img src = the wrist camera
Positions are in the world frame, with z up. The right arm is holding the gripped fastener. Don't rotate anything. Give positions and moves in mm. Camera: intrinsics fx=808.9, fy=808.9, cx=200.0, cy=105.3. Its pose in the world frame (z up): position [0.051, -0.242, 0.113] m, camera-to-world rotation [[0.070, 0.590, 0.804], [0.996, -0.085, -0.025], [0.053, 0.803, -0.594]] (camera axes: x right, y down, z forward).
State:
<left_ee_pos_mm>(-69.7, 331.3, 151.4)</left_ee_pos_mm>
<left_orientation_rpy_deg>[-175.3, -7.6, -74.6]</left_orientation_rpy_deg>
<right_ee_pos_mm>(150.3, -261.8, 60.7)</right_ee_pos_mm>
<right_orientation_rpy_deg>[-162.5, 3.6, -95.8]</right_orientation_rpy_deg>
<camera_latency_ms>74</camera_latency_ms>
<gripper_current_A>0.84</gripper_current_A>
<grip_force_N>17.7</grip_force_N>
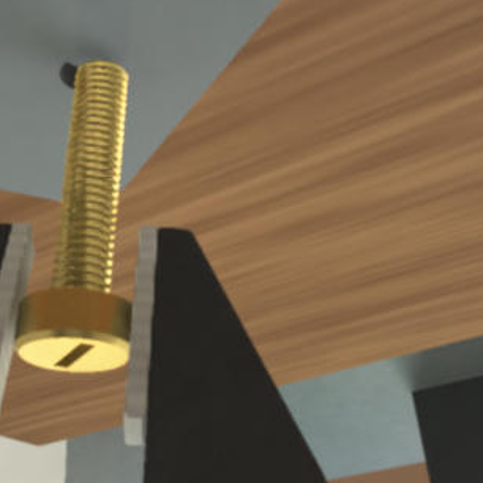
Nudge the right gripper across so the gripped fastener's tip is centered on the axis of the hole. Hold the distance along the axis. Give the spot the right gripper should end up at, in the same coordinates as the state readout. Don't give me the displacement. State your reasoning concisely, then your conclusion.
Now at (150.3, -261.8, 60.7)
Move by (2.1, -2.6, 0.0)
x: 150.3 + 2.1 = 152.4
y: -261.8 - 2.6 = -264.4
z: 60.7 + 0.0 = 60.7
Answer: (152.4, -264.4, 60.7)
